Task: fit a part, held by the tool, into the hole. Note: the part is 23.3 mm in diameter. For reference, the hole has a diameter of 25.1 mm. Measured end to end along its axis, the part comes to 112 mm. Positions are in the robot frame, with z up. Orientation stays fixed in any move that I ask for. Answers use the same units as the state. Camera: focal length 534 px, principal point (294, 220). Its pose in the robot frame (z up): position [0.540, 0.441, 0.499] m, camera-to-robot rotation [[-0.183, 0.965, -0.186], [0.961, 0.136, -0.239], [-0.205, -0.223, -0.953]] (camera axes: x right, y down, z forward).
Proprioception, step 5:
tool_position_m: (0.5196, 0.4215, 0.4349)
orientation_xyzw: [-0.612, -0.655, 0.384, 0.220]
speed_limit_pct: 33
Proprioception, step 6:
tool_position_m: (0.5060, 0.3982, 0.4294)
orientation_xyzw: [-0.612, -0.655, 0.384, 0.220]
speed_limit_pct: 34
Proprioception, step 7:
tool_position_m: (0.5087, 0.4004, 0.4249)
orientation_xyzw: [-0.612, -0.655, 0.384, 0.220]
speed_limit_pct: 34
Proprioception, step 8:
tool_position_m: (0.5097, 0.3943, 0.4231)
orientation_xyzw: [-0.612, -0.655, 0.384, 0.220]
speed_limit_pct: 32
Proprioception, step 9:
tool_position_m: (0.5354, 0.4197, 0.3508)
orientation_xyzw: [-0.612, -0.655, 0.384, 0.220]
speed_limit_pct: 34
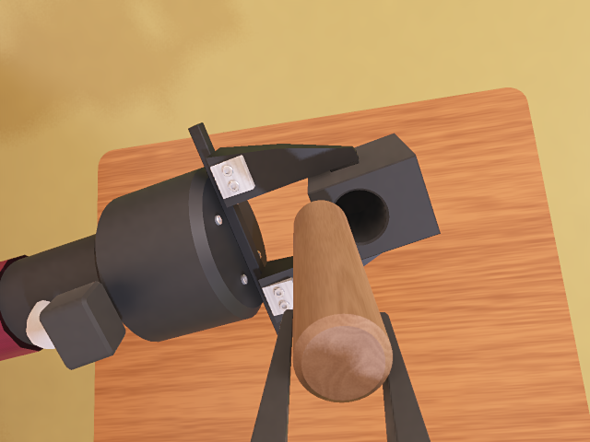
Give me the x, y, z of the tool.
(0.5354, 0.4197, 0.3508)
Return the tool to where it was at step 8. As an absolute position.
(0.5097, 0.3943, 0.4231)
